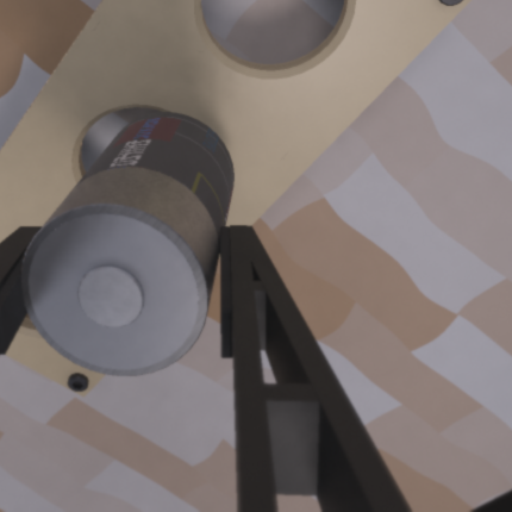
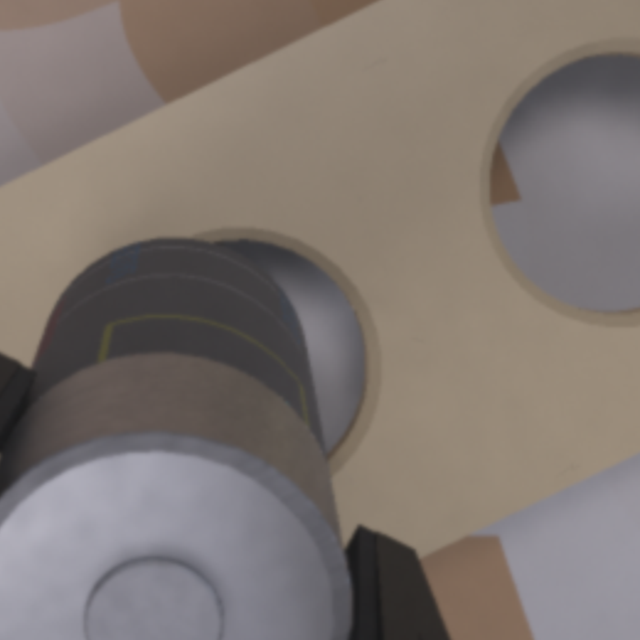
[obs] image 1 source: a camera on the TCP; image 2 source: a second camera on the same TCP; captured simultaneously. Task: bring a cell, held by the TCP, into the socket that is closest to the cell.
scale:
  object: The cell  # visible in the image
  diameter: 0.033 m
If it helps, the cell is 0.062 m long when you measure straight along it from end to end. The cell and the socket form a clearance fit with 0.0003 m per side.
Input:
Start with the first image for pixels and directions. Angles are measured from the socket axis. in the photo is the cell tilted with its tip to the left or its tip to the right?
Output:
right
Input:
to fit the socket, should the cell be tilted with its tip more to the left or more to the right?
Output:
left
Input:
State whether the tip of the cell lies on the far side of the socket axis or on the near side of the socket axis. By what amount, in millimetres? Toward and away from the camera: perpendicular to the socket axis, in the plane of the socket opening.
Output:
near side, 3.6 mm
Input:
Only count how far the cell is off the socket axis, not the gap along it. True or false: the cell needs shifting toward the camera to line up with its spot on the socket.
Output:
False
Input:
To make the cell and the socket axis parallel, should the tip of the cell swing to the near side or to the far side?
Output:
near side
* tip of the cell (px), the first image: [168, 175]
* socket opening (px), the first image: [140, 167]
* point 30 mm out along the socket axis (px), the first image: [127, 234]
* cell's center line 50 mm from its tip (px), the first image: [125, 265]
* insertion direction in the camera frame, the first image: [0.08, -0.49, 0.87]
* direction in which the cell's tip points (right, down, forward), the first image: [0.18, -0.31, 0.94]
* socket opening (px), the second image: [239, 370]
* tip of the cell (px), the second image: [174, 366]
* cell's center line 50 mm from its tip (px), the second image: [159, 555]
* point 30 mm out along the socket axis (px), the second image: [245, 407]
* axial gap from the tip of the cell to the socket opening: 7.6 mm
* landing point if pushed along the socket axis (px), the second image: [175, 358]
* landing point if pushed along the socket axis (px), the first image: [170, 160]
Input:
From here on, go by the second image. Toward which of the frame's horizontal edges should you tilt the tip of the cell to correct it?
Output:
Toward the bottom edge
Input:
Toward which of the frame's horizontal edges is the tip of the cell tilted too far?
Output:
Toward the top edge
